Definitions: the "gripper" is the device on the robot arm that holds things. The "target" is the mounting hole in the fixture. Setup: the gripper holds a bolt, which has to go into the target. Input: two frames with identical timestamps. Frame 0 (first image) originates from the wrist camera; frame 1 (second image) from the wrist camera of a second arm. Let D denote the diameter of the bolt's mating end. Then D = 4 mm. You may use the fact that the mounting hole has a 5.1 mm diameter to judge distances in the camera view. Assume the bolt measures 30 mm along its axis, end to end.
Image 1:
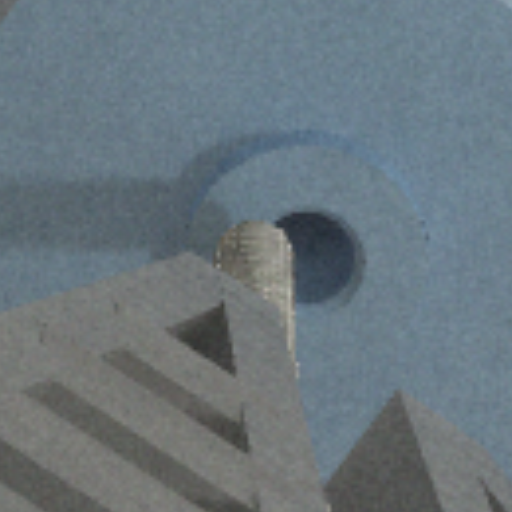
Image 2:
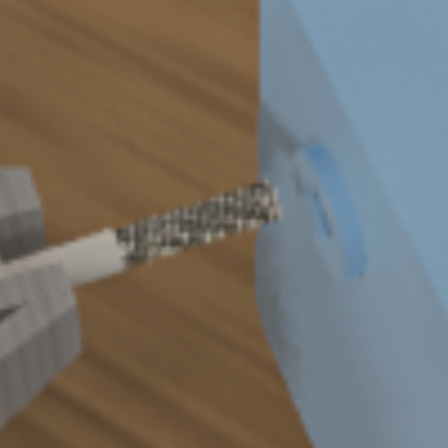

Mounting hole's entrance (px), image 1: (305, 262)
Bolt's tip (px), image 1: (253, 256)
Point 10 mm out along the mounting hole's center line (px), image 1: (307, 355)
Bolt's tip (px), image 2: (274, 199)
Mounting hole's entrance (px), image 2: (319, 215)
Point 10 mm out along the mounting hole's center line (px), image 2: (220, 251)
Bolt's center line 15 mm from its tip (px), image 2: (124, 247)
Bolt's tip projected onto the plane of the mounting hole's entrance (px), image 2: (305, 188)
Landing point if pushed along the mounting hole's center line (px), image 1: (254, 228)

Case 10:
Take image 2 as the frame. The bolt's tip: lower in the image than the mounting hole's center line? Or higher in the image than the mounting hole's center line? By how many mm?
Higher, 2.8 mm

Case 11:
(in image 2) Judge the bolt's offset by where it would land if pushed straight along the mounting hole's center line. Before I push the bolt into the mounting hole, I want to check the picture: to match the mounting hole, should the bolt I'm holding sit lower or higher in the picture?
lower

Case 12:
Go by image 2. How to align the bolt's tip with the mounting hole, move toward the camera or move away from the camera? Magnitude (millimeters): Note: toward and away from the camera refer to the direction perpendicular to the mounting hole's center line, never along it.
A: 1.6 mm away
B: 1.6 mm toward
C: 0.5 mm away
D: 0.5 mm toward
B

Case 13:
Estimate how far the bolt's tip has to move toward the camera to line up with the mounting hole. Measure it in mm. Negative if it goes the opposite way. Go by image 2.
1.6

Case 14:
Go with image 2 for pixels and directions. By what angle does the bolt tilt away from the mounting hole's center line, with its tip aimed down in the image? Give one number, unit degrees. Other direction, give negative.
2

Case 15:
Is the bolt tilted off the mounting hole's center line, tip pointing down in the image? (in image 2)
Yes

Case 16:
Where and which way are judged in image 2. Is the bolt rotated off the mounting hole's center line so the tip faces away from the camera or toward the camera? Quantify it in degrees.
Away, 2°

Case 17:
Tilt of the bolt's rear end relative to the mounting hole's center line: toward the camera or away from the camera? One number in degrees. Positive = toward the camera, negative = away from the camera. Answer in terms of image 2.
2
